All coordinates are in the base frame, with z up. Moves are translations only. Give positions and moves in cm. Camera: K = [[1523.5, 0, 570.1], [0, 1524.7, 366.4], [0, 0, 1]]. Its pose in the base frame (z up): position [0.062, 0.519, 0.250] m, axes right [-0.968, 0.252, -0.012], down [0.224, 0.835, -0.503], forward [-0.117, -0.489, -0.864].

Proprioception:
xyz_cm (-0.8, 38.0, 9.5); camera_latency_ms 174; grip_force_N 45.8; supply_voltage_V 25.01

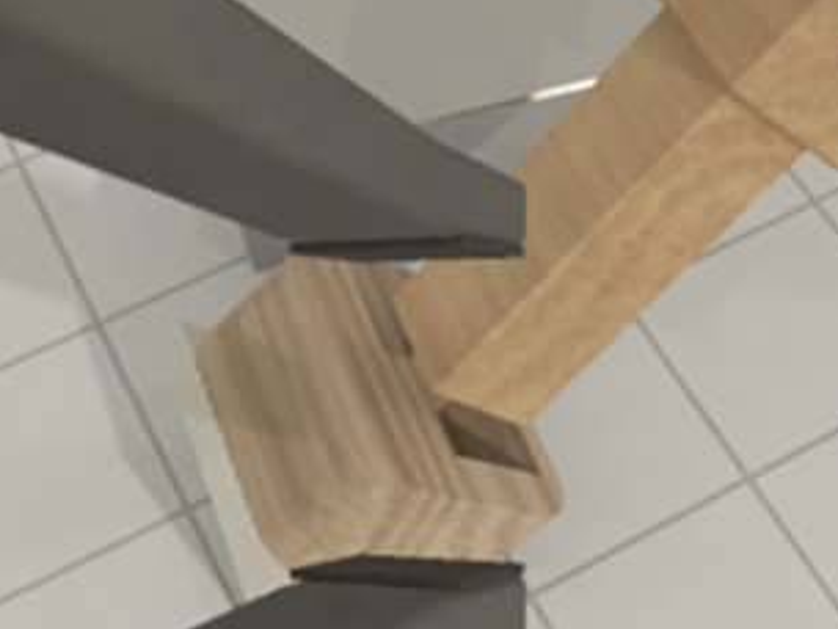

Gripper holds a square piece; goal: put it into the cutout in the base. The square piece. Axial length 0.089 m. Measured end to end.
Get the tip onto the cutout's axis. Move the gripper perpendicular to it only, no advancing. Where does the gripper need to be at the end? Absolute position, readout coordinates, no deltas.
(-1.6, 37.9, 8.4)

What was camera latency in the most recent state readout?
174 ms
